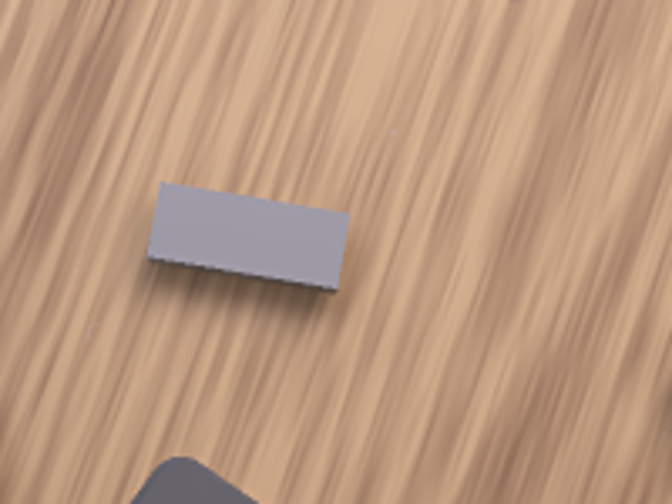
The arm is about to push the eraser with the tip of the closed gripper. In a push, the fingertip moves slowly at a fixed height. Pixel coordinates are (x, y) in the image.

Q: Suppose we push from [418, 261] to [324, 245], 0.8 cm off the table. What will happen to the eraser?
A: It slides along with almost no turn.
